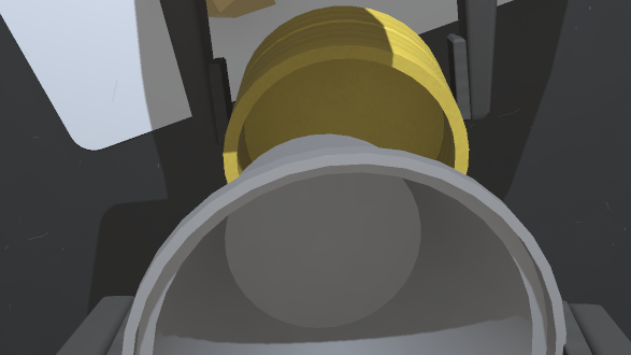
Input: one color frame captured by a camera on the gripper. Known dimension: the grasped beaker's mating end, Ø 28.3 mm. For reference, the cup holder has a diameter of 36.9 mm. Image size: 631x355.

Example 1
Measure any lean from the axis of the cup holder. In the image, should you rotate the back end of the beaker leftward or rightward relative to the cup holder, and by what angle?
Leftward, 5°
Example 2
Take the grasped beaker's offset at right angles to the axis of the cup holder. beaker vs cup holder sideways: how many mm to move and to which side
3.8 mm, right
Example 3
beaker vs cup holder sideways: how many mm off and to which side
3.8 mm, left
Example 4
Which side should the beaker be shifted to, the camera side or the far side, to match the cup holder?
The far side, 2.0 mm.
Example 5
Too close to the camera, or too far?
Too close.
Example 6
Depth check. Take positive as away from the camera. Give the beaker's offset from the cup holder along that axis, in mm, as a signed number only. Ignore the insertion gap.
-2.0
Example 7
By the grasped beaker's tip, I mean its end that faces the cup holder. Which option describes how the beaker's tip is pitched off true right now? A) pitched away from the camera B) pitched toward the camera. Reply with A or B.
A
